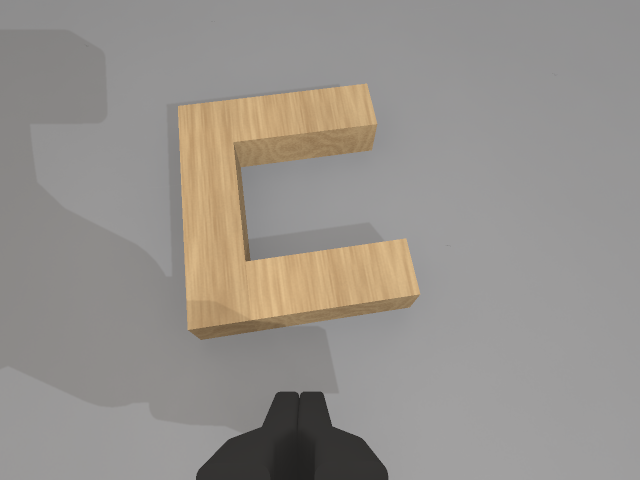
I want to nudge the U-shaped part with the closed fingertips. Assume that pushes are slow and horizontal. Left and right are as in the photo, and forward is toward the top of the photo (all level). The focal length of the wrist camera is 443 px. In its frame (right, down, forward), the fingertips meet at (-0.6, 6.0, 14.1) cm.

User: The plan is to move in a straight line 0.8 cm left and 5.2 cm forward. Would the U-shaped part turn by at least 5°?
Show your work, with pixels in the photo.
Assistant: The push goes from (299, 428) to (280, 272).
In the photo, it goes mostly up.
The center of mass is at (271, 205). Projected to the push's height, it's at (270, 200).
The push's line passes through the center of mass.
Pushing up, through the center of mass, slides it with almost no turn.
Answer: No

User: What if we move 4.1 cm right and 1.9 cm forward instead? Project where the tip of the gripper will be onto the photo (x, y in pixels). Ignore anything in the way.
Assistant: (423, 367)

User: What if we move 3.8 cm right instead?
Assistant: (419, 428)
